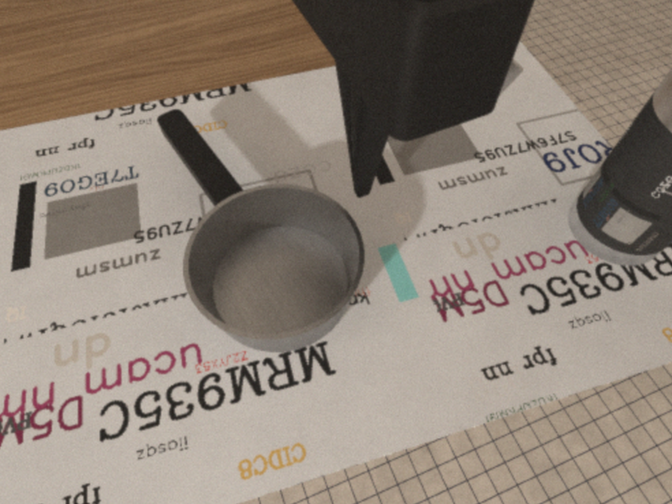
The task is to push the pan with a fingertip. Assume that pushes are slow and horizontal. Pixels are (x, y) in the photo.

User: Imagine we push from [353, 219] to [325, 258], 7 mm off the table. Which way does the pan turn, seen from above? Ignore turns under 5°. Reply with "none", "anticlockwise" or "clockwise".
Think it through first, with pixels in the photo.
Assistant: In the photo, it goes mostly down.
The center of mass is at [271, 263]. Projected to the push's height, it's at [272, 269].
The push's line passes right of the center of mass.
Pushing down, right of the center of mass, turns it clockwise.
Answer: clockwise
